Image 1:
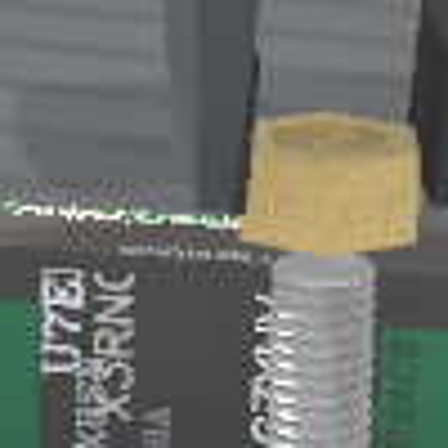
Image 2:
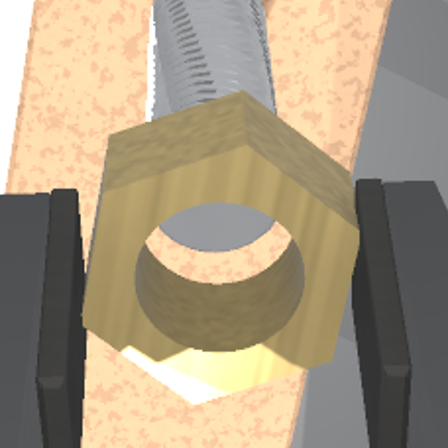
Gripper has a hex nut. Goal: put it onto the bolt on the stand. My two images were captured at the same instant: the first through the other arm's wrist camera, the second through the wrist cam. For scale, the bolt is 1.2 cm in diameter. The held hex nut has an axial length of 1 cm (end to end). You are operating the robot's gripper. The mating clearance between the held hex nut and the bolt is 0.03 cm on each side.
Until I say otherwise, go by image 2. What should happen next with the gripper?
It's lined up and straight, so guide it straight on.
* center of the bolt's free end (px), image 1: (323, 264)
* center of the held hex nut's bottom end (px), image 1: (325, 227)
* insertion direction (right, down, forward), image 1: [-0.03, 0.97, 0.22]
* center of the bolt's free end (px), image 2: (215, 192)
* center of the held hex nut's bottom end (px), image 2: (217, 214)
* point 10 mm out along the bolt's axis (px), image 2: (217, 252)
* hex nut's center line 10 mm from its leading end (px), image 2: (219, 277)
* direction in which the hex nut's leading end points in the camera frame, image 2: [-0.02, -0.35, 0.94]
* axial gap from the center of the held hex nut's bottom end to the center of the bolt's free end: 4 mm
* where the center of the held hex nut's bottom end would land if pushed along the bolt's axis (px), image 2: (216, 189)
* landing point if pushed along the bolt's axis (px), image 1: (324, 264)
